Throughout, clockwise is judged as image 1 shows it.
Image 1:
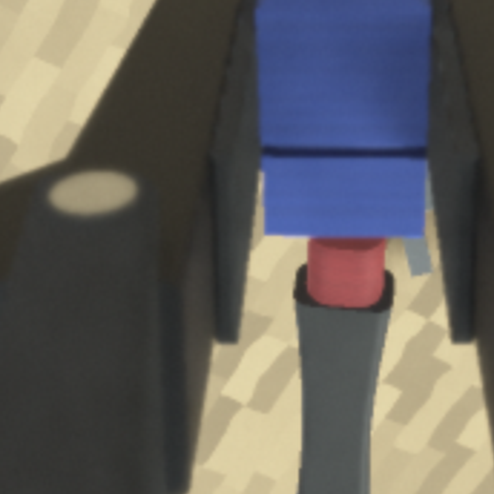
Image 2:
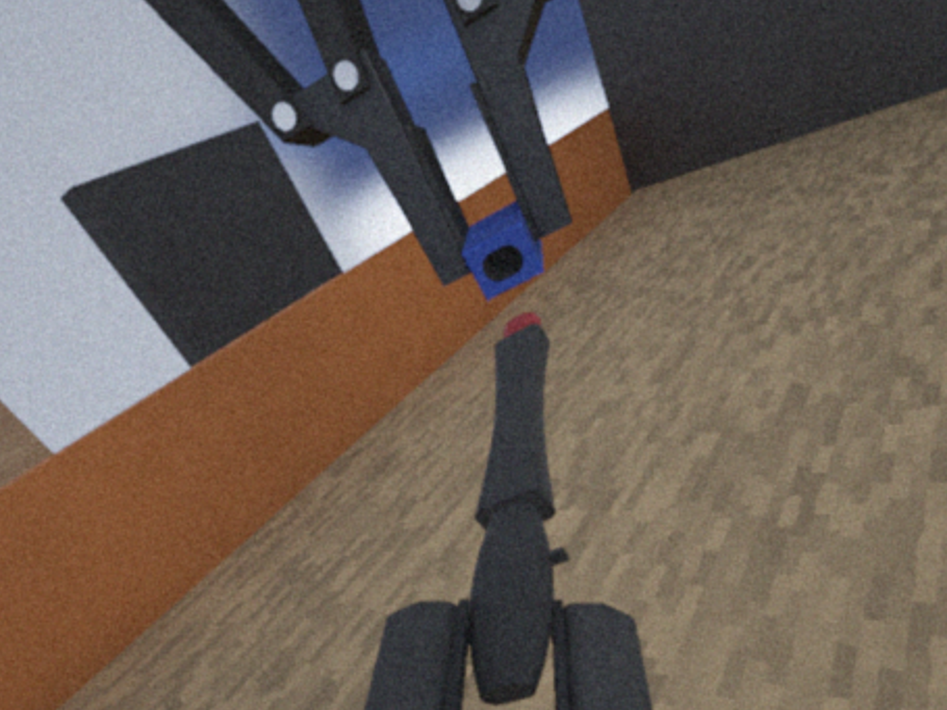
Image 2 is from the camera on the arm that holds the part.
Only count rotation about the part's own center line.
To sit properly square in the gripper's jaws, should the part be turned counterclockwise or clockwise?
Counterclockwise
